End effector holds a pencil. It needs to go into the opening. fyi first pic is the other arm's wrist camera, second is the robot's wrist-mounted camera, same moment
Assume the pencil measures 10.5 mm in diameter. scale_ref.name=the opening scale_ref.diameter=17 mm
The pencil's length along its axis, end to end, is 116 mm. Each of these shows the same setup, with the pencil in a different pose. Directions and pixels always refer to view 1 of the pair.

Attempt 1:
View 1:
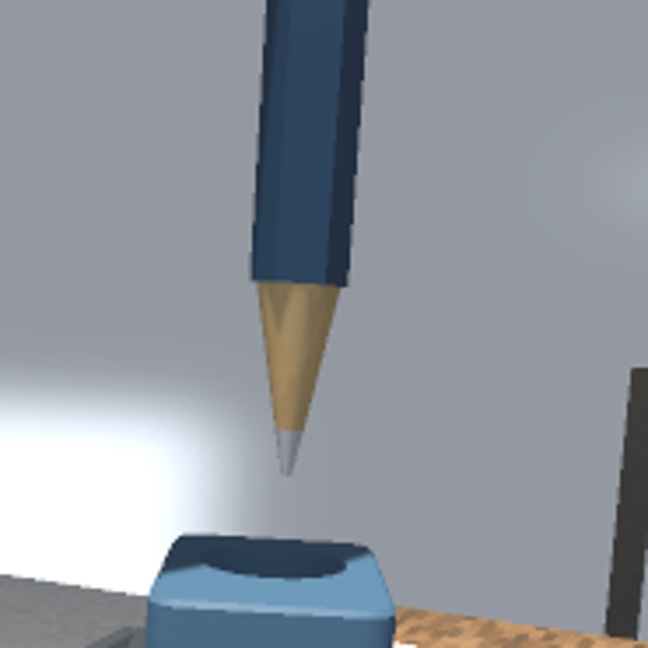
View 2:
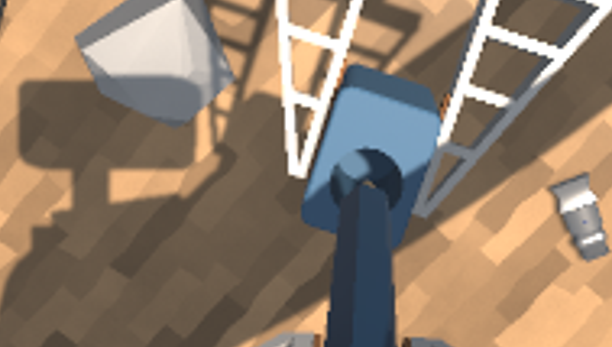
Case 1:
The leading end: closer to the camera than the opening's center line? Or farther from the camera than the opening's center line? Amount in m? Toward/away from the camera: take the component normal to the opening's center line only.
closer, 0.0031 m
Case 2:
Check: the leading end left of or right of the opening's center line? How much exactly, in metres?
right, 0.0009 m
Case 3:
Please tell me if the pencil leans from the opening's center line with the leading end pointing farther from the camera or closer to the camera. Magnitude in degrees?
0°
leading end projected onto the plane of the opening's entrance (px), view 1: x=280, y=567
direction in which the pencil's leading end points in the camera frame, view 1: [-0.07, 0.98, 0.17]

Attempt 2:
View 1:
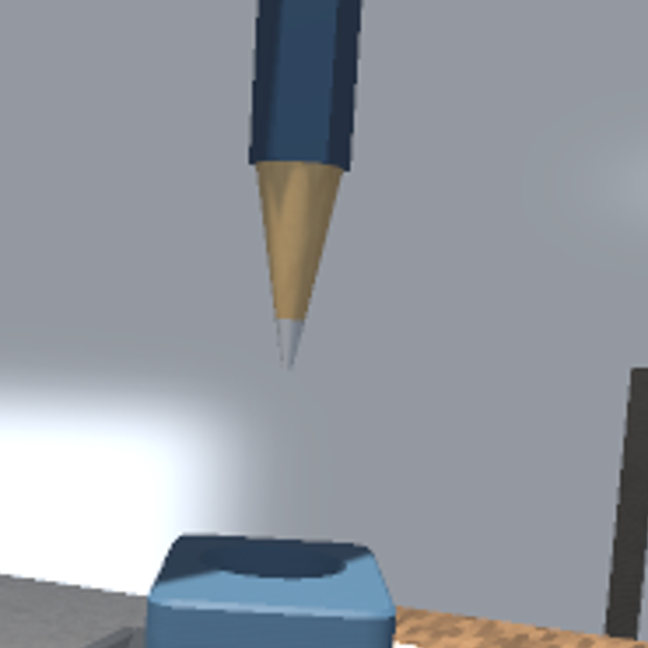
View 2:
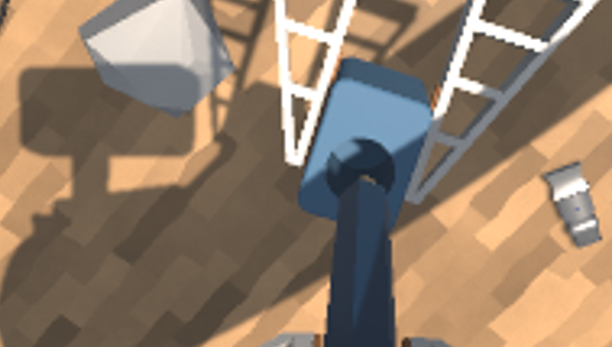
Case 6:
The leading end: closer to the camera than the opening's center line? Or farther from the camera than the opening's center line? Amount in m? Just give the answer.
closer, 0.0050 m
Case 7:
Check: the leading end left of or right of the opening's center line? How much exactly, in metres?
right, 0.0003 m
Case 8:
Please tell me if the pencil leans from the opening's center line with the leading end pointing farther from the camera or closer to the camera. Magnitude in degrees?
0°
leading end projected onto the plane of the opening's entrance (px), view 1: x=274, y=571
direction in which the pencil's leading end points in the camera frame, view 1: [-0.06, 0.98, 0.17]
